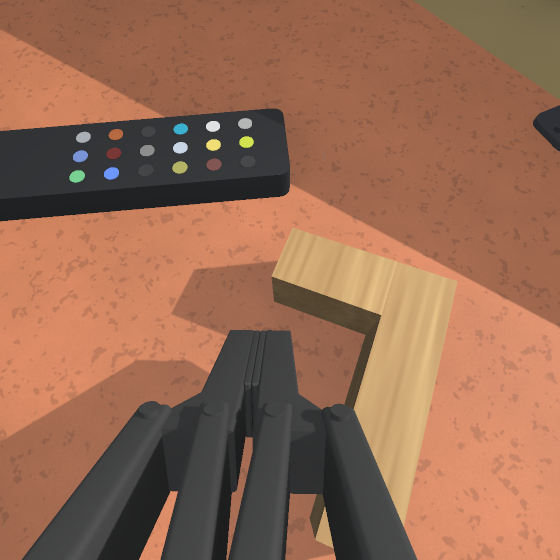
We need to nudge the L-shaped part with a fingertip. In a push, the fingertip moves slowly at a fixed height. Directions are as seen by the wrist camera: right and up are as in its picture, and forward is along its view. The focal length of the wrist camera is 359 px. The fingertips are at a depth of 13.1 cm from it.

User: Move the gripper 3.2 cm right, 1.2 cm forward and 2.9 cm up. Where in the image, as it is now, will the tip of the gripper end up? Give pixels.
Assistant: (342, 272)

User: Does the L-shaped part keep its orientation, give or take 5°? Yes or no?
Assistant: No
